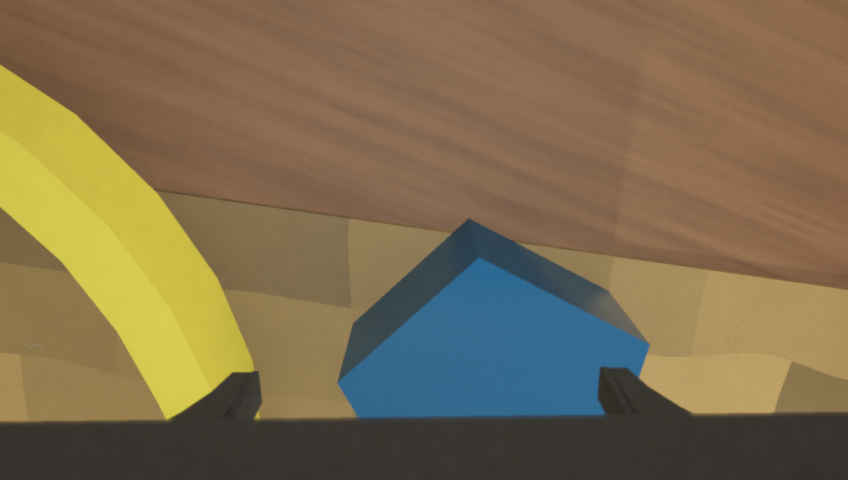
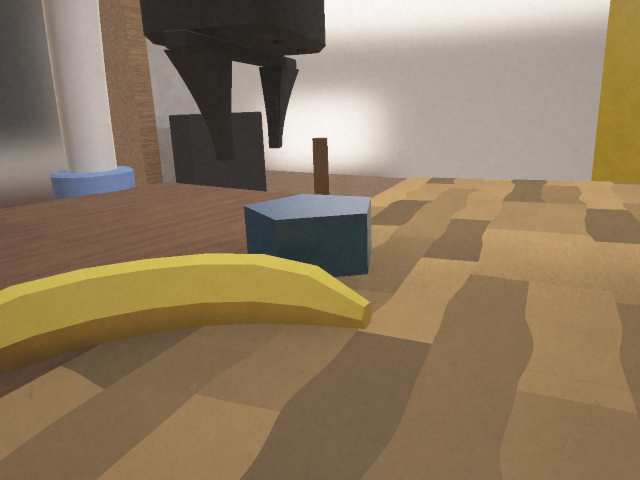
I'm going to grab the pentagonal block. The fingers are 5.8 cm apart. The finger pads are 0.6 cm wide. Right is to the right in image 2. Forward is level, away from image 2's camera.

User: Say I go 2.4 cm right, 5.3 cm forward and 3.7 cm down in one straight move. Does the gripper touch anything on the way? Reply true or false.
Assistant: true
